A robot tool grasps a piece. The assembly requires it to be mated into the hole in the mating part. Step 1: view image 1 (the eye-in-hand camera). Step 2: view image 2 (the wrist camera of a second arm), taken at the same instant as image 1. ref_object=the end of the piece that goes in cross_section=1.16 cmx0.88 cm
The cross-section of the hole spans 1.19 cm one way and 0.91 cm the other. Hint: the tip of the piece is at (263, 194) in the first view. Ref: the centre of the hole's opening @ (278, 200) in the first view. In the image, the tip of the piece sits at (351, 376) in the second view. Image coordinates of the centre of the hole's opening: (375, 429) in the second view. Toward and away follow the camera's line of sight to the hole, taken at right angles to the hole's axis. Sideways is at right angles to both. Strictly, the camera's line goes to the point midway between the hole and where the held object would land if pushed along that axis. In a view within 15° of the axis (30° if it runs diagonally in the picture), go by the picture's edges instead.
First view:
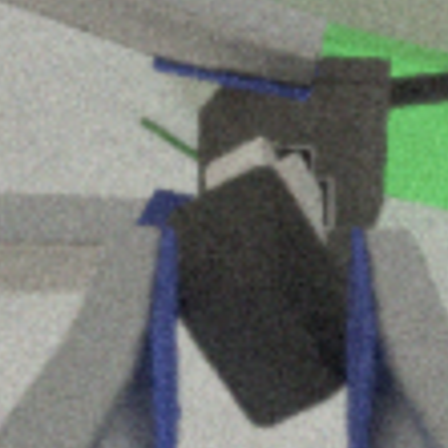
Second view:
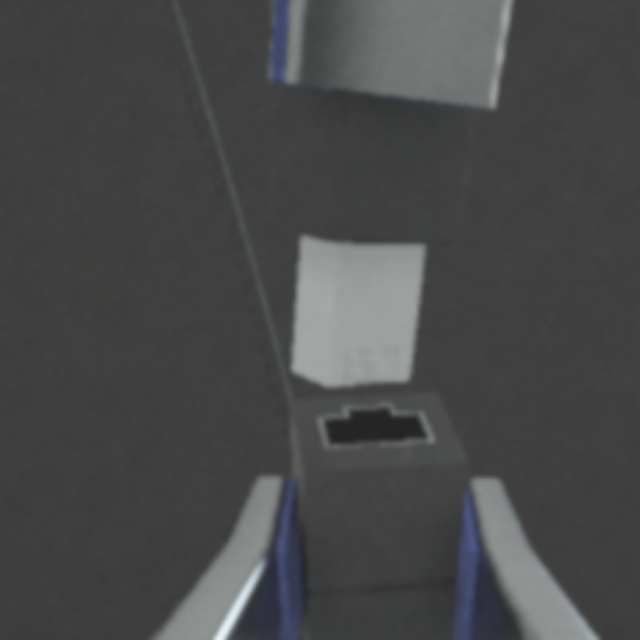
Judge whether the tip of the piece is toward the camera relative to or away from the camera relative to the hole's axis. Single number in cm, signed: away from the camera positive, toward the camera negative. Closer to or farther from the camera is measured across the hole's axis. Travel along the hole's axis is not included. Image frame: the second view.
-0.08
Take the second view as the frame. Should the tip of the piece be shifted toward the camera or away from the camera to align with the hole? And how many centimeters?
0.08 cm away
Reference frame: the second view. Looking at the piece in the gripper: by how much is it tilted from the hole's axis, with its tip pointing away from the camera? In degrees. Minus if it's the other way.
-11.2
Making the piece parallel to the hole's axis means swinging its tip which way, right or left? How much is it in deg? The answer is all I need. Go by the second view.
5.1° right
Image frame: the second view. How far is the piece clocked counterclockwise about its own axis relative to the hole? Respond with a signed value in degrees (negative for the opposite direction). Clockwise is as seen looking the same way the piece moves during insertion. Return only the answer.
29.7
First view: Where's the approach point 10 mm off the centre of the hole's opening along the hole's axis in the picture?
(261, 230)
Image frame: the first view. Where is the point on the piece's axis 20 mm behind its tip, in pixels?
(263, 286)
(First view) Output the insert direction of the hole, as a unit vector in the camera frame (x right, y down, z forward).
[0.16, -0.44, 0.88]
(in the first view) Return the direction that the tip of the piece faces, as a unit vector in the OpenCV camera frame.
[-0.01, -0.55, 0.84]
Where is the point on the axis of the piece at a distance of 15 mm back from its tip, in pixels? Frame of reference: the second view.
(364, 235)
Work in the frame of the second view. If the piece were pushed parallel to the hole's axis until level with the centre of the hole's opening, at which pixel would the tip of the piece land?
(351, 432)
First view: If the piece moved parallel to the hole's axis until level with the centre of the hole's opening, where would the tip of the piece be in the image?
(274, 174)
